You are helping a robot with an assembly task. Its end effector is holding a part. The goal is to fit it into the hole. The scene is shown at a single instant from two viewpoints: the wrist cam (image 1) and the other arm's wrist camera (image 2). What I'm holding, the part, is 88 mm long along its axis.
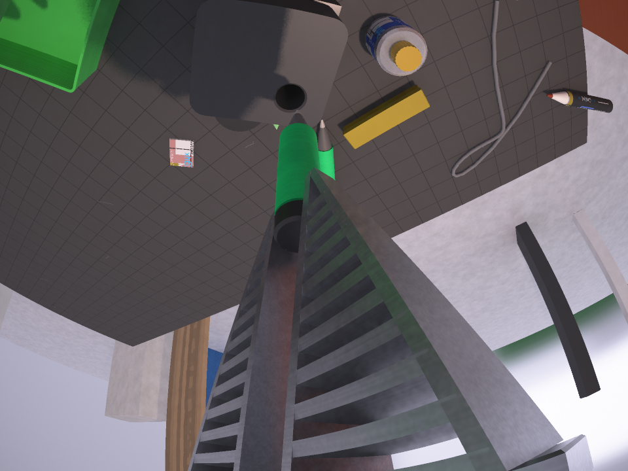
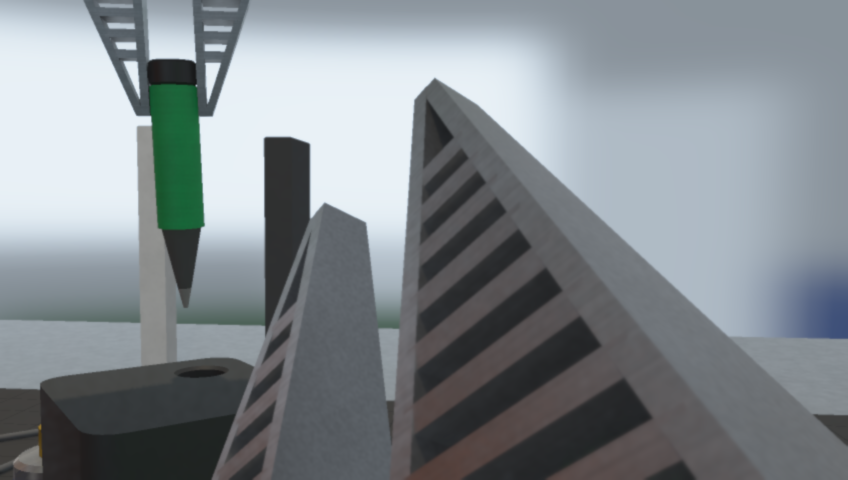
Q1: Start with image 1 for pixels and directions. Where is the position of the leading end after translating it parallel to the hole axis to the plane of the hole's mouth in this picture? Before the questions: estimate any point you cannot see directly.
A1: [295, 91]
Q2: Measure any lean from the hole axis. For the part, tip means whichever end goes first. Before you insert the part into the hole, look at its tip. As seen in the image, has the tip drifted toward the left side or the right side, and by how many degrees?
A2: The right side, 2.0 degrees
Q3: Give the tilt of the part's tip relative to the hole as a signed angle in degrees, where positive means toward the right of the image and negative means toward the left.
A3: +2.0°
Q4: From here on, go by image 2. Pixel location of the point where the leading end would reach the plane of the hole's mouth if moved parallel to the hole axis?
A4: [186, 372]
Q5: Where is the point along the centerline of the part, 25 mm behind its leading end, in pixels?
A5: [182, 239]
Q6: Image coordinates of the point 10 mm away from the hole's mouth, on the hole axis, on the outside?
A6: [201, 344]
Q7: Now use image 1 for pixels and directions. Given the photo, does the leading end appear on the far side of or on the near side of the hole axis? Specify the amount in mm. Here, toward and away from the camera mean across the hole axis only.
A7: 4.0 mm to the near side
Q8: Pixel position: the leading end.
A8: [297, 111]
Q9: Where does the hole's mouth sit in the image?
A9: [290, 98]
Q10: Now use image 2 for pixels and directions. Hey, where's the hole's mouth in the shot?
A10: [201, 371]
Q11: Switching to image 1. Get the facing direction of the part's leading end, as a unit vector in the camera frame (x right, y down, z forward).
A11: [-0.05, -0.73, 0.69]
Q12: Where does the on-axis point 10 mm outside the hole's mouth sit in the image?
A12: [290, 106]
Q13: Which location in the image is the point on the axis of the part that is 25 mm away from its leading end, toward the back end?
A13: [298, 134]
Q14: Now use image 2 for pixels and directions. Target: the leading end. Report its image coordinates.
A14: [185, 307]
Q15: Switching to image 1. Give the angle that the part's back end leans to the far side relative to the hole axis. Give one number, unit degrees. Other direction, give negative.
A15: -4.0
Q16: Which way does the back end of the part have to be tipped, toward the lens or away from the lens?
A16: Away from the lens
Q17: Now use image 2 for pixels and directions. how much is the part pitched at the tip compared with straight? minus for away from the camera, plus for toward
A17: -4.0°
